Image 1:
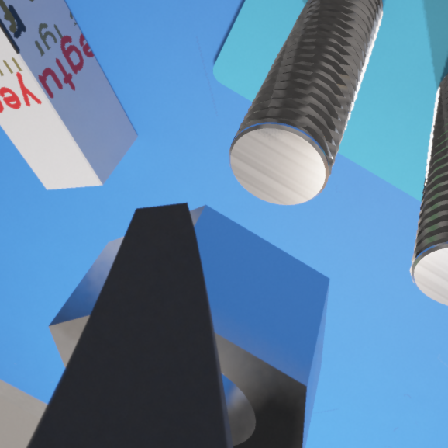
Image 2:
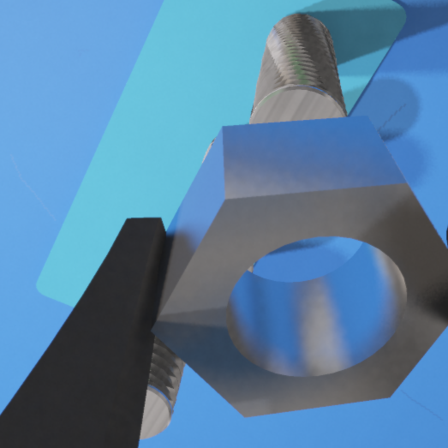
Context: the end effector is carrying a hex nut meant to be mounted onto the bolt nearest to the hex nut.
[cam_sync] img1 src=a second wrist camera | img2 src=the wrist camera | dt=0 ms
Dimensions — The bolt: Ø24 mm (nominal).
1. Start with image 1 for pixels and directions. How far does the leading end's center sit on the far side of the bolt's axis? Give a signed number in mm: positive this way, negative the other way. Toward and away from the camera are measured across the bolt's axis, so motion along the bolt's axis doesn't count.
0
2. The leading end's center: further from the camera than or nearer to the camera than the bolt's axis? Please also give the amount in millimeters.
0 mm
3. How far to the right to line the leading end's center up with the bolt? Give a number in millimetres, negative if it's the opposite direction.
0
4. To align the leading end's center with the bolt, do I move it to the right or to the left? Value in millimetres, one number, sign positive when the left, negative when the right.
0
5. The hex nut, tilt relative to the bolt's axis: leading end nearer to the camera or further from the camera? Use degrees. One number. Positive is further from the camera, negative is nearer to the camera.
9
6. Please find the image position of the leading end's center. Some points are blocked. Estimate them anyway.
[216, 304]
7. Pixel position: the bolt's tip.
[276, 168]
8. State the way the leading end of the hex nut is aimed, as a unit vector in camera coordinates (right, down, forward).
[0.34, -0.62, 0.71]
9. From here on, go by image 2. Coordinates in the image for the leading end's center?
[298, 224]
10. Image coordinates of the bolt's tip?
[298, 134]
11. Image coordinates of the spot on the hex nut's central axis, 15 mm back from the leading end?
[312, 284]
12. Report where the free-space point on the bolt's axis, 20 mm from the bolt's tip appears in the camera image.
[298, 174]
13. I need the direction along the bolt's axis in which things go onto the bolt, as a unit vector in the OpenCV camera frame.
[-0.01, -0.40, 0.92]
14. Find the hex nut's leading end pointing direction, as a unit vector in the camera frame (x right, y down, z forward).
[-0.15, -0.44, 0.88]
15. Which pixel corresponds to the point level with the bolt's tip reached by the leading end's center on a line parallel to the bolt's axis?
[298, 133]
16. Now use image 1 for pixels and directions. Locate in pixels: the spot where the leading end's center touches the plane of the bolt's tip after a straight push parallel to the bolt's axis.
[274, 168]
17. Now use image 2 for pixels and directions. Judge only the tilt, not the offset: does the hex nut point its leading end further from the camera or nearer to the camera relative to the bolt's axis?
nearer
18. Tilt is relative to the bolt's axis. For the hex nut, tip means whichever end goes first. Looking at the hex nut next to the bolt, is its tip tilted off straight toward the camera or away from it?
Its tip is tilted off toward the camera.
